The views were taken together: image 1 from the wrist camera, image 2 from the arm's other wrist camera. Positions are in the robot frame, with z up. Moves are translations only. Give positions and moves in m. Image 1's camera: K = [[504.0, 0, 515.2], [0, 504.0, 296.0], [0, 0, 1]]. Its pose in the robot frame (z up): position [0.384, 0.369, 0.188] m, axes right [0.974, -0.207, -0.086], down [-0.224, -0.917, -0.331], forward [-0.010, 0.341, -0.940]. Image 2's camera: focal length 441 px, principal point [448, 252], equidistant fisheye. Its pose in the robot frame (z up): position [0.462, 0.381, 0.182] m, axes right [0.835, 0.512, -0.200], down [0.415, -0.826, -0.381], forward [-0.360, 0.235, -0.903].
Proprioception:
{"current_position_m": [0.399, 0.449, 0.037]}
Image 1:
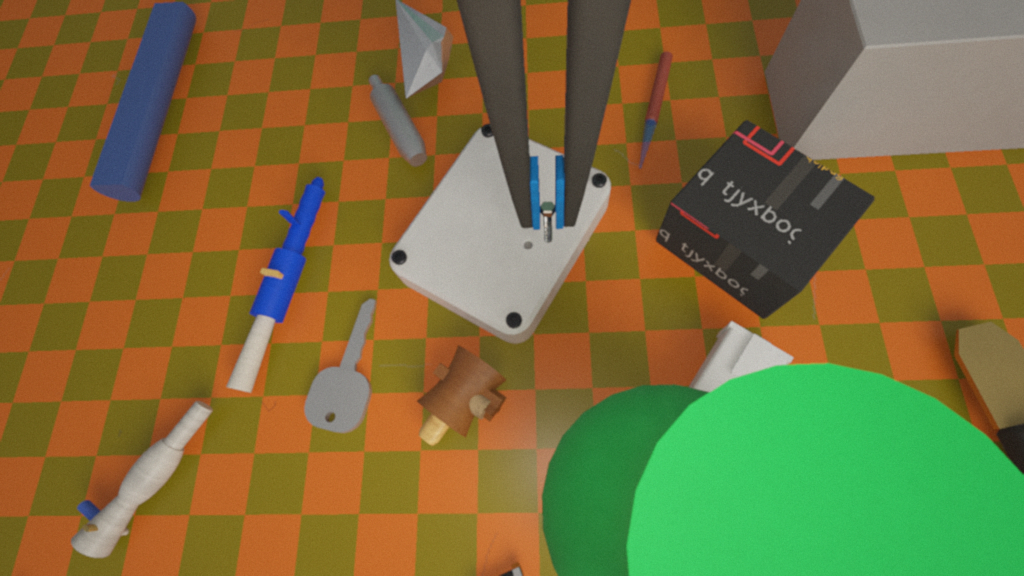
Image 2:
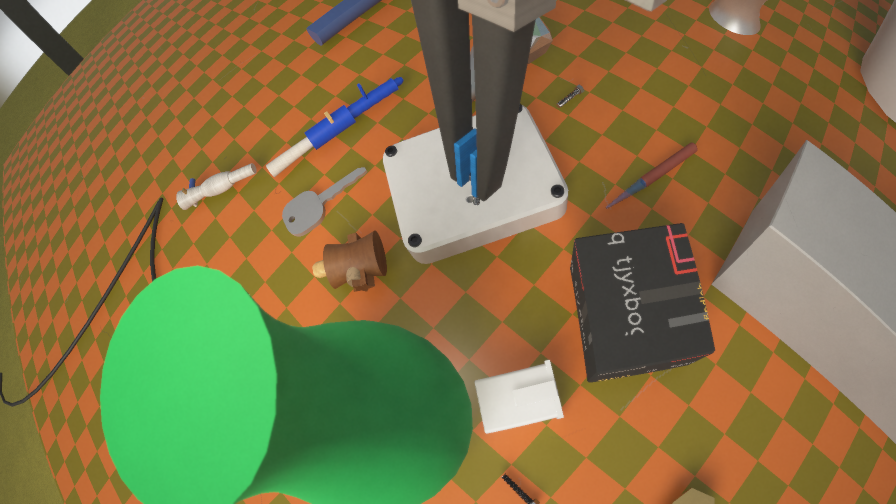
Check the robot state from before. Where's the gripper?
[0.399, 0.449, 0.037]
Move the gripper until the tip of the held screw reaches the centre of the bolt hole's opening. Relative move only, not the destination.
[-0.007, 0.004, -0.009]
